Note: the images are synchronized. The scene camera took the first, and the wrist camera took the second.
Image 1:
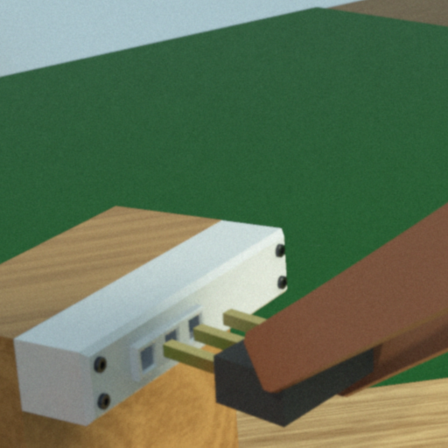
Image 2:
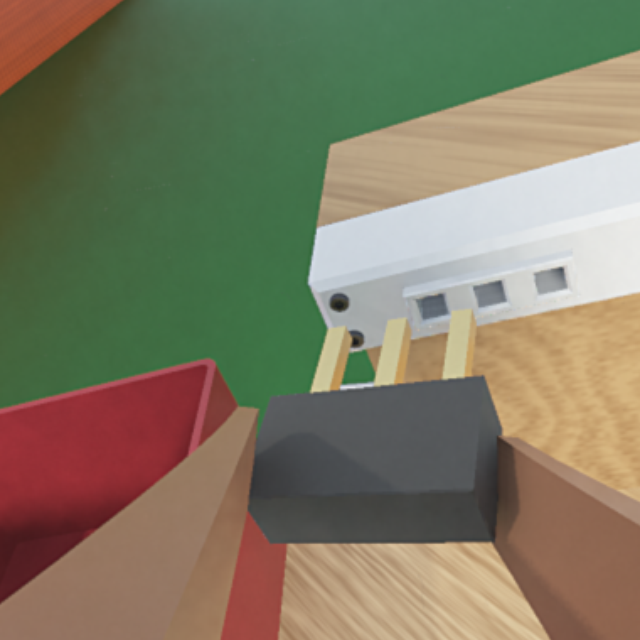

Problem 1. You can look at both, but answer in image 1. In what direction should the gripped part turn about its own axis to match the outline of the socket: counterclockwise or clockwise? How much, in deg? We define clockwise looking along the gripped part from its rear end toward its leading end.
clockwise, 1°

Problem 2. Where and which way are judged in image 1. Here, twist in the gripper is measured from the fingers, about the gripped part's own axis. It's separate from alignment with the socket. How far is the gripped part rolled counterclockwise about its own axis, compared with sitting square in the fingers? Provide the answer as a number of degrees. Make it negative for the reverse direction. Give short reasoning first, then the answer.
Across its leading end, its midline runs from (197, 325) to (198, 338)
Square in the fingers, that would run from (199, 325) to (196, 338)
So it's rolled about 27° counterclockwise
=> +27

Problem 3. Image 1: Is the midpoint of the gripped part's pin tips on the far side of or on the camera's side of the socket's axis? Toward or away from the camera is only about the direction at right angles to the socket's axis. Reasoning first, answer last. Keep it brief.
Image 1: leading end at (198, 332), socket at (173, 342)
Image 2: leading end at (400, 325), socket at (490, 296)
Let g be the gap along the axis, d the offset away from image 1's camera, and s the offset downward in image 1
s ≈ -4.1 mm
In image 1 it looks 6.0 mm out along the axis: 0.84 g + 0.54 d = 6.0
In image 2 it looks -16.6 mm across the axis (right is positive): 0.94 d - 0.35 s = -16.6
Solving: g = 19.5 mm, d = -19.2 mm
=> camera's side

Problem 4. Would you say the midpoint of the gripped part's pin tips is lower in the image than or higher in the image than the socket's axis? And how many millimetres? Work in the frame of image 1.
higher, 4.1 mm

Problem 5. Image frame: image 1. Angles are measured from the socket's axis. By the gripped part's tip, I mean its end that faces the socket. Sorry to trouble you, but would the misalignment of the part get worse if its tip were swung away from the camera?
Yes

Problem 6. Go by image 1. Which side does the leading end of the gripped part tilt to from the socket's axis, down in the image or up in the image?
up

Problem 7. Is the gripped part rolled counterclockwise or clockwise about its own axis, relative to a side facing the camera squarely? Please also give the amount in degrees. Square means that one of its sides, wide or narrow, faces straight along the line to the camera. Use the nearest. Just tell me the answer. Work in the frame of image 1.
counterclockwise, 32°
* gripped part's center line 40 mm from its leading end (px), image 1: (320, 371)
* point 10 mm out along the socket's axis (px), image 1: (202, 348)
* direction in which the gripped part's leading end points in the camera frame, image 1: [-0.72, -0.18, 0.67]
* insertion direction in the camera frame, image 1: [-0.81, -0.10, 0.58]
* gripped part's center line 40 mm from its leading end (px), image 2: (364, 503)
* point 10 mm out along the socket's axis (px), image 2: (493, 326)
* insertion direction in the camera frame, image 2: [0.15, -0.64, 0.75]
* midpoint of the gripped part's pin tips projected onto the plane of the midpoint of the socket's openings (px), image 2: (401, 266)
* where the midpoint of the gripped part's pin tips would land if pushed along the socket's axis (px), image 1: (138, 321)

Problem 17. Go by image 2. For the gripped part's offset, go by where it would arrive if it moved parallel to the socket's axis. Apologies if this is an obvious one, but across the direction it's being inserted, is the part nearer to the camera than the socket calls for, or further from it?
nearer
